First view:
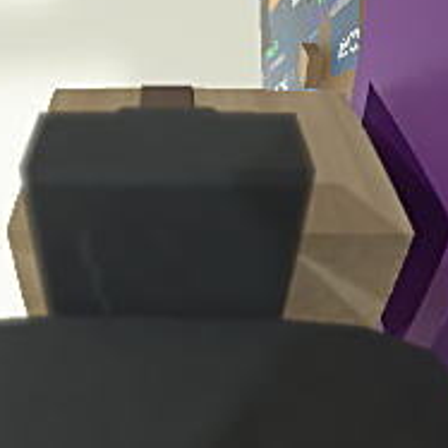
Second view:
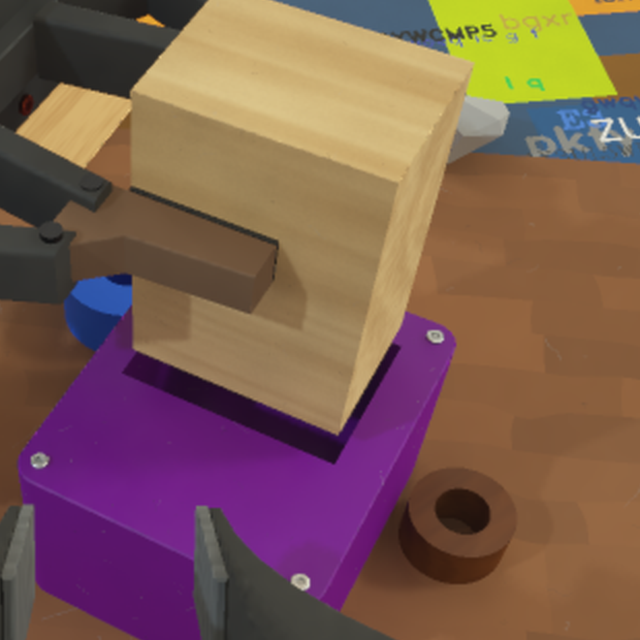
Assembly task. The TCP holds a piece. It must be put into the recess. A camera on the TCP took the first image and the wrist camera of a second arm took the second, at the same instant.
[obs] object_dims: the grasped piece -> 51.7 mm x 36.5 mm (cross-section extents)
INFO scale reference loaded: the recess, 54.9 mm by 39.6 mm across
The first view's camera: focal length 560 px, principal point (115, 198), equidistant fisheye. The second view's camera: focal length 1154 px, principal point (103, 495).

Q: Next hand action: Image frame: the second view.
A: It's lined up and straight, so push it straight in.
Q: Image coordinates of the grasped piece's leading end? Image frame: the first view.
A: (357, 216)
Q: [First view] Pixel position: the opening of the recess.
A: (385, 213)
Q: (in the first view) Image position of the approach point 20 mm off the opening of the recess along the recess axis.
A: (304, 212)
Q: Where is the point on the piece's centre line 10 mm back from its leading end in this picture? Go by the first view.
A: (316, 216)
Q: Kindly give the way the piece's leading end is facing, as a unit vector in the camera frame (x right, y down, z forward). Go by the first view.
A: [1.00, 0.01, -0.09]
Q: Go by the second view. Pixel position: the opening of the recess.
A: (262, 359)
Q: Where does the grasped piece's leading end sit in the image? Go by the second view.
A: (267, 337)
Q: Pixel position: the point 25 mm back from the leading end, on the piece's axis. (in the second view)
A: (277, 260)
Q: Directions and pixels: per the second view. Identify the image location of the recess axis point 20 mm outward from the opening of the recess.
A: (270, 301)
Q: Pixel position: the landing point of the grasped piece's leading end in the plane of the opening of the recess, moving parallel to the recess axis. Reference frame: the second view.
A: (264, 356)
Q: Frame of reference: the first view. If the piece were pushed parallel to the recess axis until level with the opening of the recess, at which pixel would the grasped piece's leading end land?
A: (384, 216)
